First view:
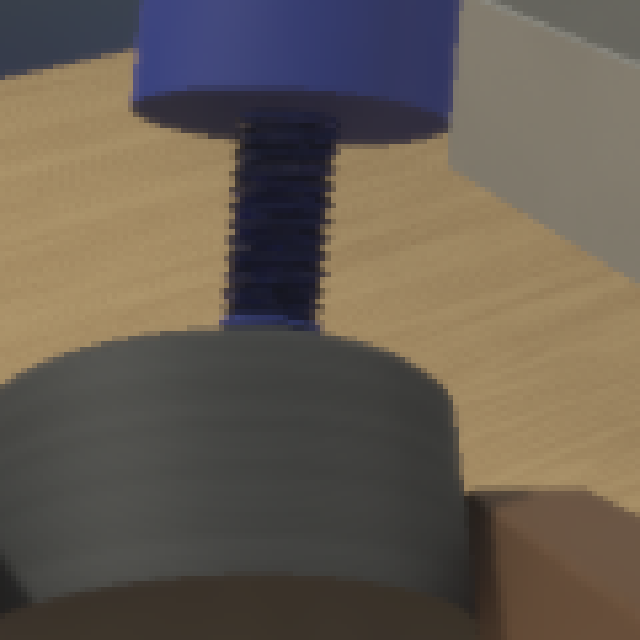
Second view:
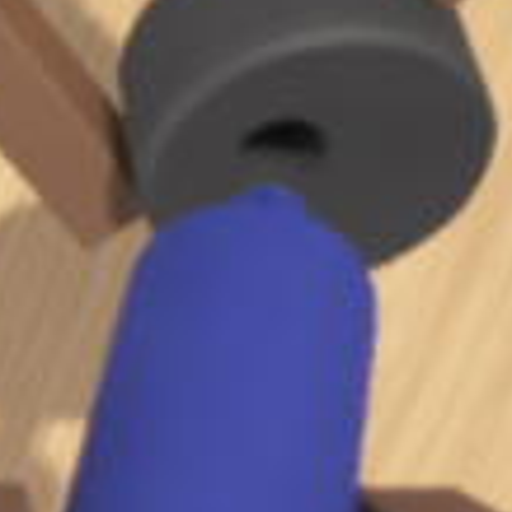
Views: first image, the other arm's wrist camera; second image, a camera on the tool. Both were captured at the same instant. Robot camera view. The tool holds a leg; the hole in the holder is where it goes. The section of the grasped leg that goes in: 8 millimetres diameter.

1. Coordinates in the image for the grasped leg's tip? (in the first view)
(270, 330)
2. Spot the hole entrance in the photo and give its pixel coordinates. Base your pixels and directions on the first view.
(227, 393)
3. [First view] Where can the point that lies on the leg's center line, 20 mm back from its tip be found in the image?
(293, 61)
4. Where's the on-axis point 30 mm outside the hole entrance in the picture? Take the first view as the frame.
(204, 36)
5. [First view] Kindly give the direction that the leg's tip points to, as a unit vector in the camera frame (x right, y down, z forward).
[-0.09, 1.00, -0.02]
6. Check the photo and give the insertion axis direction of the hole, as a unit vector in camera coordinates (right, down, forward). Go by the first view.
[0.00, 0.93, -0.37]
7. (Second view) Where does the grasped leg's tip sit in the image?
(268, 218)
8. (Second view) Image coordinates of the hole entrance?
(281, 153)
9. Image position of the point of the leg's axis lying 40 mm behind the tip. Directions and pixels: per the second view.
(215, 478)
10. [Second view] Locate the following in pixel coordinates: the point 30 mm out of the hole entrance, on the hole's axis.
(342, 382)
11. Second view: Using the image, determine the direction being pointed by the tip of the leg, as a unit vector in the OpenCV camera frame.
[0.24, -0.62, 0.74]
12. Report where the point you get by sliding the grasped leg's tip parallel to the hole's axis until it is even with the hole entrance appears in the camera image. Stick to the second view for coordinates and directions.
(258, 179)
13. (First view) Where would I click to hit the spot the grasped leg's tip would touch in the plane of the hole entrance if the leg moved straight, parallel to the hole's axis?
(275, 400)
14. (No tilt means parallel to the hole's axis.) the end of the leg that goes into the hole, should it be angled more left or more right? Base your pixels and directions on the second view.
left
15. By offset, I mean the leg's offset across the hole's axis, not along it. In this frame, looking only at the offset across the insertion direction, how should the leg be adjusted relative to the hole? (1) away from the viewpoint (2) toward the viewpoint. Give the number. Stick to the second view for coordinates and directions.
2
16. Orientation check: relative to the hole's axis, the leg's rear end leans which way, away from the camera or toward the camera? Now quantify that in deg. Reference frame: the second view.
Toward, 16°
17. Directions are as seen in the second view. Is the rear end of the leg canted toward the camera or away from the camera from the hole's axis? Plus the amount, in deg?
Toward, 16°
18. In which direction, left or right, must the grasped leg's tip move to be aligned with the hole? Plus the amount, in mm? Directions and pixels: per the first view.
Left, 3.4 mm
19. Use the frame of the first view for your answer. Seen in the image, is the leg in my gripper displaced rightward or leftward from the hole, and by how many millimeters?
Rightward, 3.4 mm
